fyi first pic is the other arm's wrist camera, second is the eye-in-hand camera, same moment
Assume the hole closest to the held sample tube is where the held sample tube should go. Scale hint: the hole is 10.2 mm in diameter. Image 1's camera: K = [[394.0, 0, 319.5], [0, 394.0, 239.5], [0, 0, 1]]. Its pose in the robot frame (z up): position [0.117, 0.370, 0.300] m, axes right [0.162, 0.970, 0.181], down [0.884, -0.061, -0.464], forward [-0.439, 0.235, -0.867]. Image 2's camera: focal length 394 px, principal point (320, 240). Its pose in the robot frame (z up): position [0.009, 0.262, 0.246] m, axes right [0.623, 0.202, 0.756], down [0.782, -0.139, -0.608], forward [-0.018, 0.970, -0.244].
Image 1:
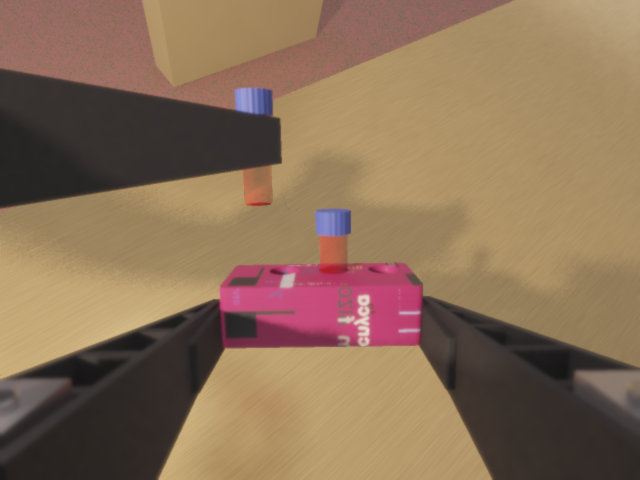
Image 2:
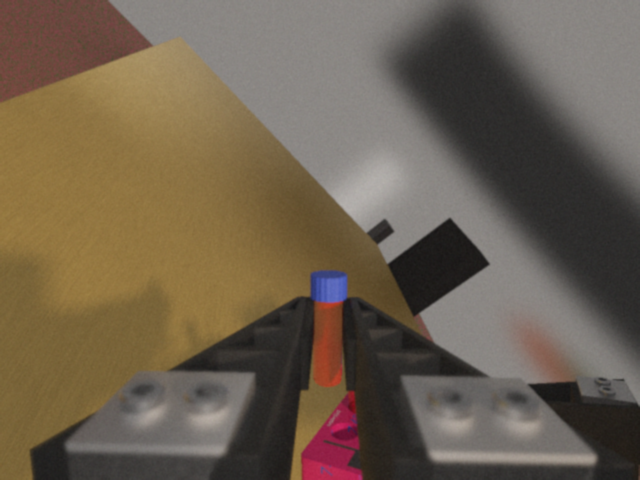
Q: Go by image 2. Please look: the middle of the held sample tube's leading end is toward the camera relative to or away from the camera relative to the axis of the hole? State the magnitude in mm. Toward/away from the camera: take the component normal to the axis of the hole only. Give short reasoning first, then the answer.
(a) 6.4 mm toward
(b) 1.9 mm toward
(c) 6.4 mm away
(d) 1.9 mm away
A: Image 2: tip at (327, 380), hole at (344, 431)
Image 1: tip at (258, 204), hole at (284, 270)
Let g be the gap along the axis, d the offset away from image 2's camera, and s the offset to the right in image 2
s ≈ -5.6 mm
In image 2 it looks 15.0 mm out along the axis: 0.83 g + 0.56 d + 0.01 s = 15.0
In image 1 it looks -7.8 mm across the axis (right is positive): 0.95 d + 0.31 s = -7.8
Solving: g = 22.4 mm, d = -6.4 mm
So: a

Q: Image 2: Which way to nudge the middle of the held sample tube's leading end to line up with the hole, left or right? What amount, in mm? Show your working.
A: Tip at (327, 380), hole at (344, 431)
Gap along the axis ≈ 22.4 mm
Pushed straight in, it lands at (328, 442)
Its miss has a component of 16.1 px left
Scale that way ≈ 2.9 px/mm
Offset = 16.1 / 2.9 = 5.6 mm
So: 5.6 mm right

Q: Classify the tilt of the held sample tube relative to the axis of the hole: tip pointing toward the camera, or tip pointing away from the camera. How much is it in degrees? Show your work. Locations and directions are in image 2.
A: If it were straight, the held sample tube would be seen about 62° from end-on
It's seen about 62° from end-on
Its tail end leans 62 - 62 = 0°
So: 0°
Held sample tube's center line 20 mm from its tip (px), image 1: (256, 142)
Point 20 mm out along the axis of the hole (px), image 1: (282, 212)
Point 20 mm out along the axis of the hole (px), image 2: (343, 378)
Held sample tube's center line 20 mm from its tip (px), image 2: (328, 322)
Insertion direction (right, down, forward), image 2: [0.02, 0.99, 0.14]
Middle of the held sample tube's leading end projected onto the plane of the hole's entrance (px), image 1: (261, 269)

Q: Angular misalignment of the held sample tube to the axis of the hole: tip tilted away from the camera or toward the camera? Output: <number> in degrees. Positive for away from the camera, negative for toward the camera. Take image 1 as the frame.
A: +2
